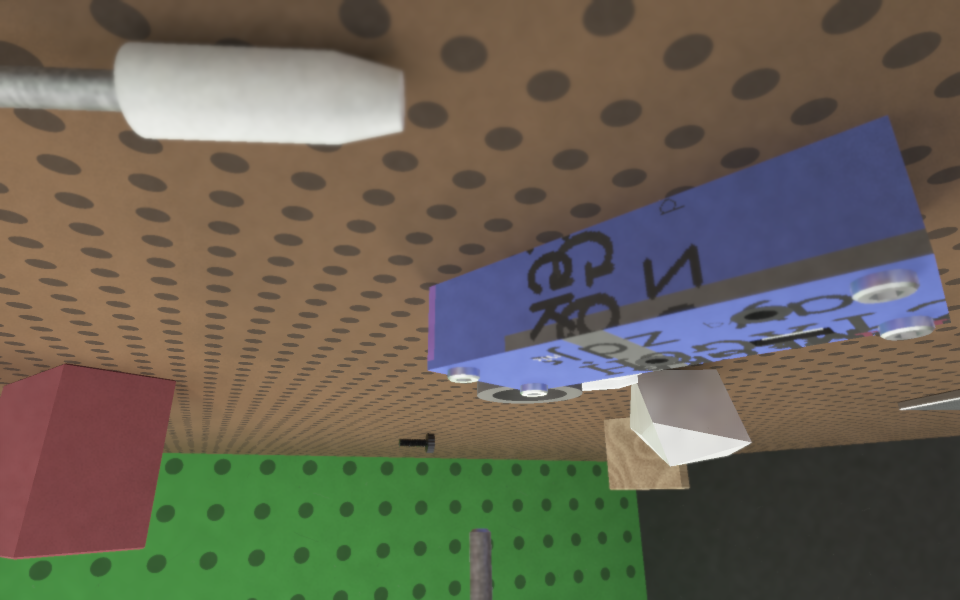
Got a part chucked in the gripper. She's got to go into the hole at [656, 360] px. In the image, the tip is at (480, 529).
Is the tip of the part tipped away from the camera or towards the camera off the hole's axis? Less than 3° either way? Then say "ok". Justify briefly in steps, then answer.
If it were straight, the part would be seen about 93° from end-on
It's seen about 86° from end-on
Its back end leans 93 - 86 = 7° towards the camera, so its tip points away from the camera
Final answer: Away
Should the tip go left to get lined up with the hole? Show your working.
Tip at (480, 529), hole at (656, 360)
Gap along the axis ≈ 31.0 mm
Pushed straight in, it lands at (478, 366)
Its miss has a component of 178.1 px left
Scale that way ≈ 4.95 px/mm
Offset = 178.1 / 4.95 = 36.0 mm
Final answer: No
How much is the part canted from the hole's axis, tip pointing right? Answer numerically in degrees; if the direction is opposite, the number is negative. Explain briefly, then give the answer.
Tip at (480, 529)
10 mm back along its center line: (481, 589)
If it were straight, that would be at (480, 589)
The difference has a component of 1.4 px right
At about 5.49 px/mm, that's 1.4 / 5.49 = 0.3 mm
Its back end leans asin(0.3 / 10) = 2° that way, so its tip points left
Final answer: -2
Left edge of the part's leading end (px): (472, 529)
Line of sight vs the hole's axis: 77°
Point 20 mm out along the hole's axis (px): (669, 464)
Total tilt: 7°
